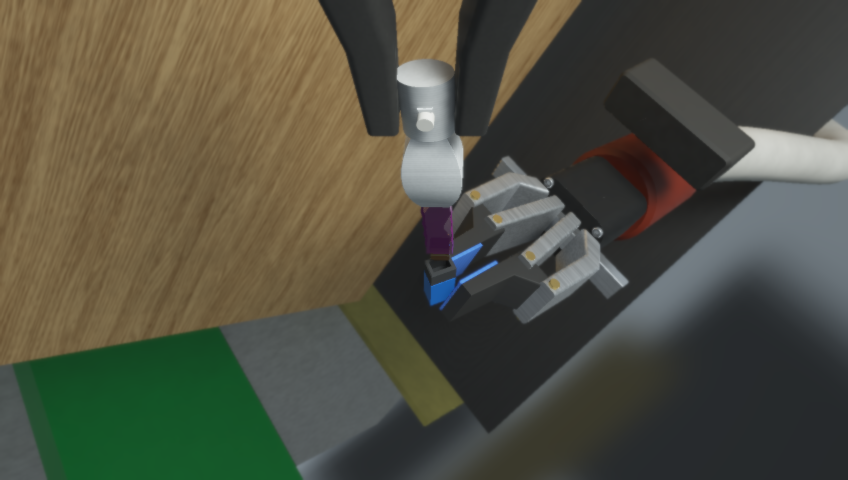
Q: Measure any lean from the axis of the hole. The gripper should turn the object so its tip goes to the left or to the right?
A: So the tip goes to the left.
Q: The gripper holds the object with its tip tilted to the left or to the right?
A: The tip is tilted to the right.
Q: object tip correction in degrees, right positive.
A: -4
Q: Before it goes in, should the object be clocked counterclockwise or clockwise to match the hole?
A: counterclockwise
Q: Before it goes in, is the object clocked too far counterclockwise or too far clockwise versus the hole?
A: clockwise
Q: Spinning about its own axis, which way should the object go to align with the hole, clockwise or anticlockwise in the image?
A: It should go anticlockwise.
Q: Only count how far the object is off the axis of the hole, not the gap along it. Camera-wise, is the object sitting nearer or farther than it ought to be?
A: farther
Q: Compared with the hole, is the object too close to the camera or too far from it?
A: Too far
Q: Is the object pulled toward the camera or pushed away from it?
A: pushed
